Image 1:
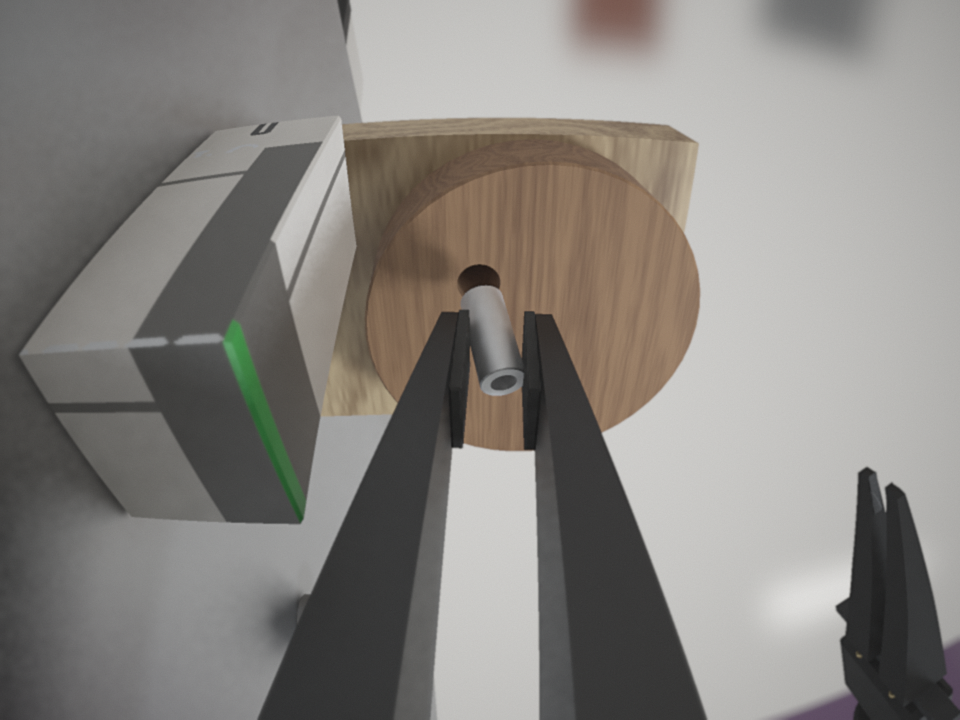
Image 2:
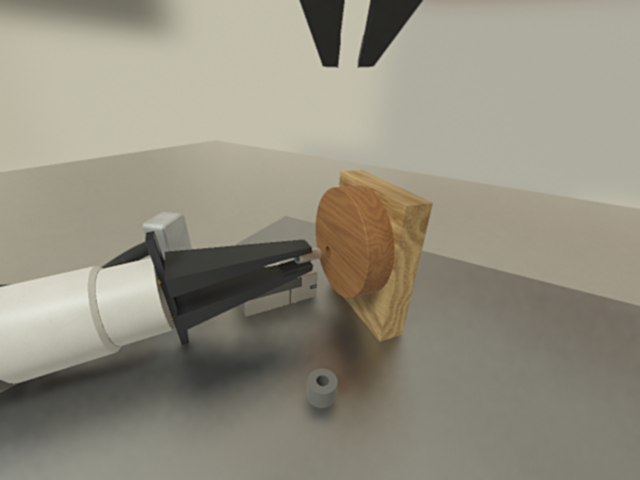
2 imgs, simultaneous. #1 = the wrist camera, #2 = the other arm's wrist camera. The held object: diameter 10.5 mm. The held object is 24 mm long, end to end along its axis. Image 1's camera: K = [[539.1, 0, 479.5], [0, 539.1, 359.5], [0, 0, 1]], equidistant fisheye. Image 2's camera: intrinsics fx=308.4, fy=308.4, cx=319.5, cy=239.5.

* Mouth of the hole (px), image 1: (478, 283)
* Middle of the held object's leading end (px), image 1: (481, 300)
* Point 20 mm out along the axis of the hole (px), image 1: (484, 325)
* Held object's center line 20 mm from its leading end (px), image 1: (499, 366)
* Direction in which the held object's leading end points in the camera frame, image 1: [-0.20, -0.79, 0.58]
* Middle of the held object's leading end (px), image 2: (317, 253)
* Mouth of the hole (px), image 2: (328, 252)
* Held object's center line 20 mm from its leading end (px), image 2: (301, 256)
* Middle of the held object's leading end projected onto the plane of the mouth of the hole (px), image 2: (327, 251)
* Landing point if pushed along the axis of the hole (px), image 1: (478, 280)
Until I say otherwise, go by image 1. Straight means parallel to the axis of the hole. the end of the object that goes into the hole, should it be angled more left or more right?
right
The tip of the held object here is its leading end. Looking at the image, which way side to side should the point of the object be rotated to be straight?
Right
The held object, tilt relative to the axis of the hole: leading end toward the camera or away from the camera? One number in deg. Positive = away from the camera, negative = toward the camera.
-18
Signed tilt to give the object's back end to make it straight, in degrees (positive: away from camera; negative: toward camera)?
-18°
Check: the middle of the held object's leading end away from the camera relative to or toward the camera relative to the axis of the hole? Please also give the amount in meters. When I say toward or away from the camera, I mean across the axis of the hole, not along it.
Toward, 0.0009 m
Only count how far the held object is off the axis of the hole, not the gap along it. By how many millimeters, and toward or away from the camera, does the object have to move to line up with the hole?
0.9 mm away from the camera.
